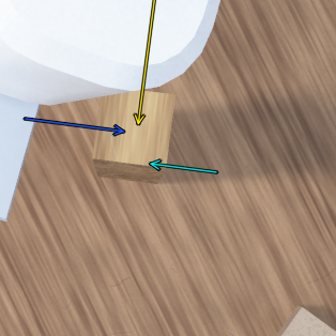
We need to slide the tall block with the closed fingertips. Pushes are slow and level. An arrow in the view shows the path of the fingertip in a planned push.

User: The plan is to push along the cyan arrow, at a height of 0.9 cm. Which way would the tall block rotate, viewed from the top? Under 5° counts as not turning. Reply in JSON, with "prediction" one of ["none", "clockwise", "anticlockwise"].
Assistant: {"prediction": "clockwise"}
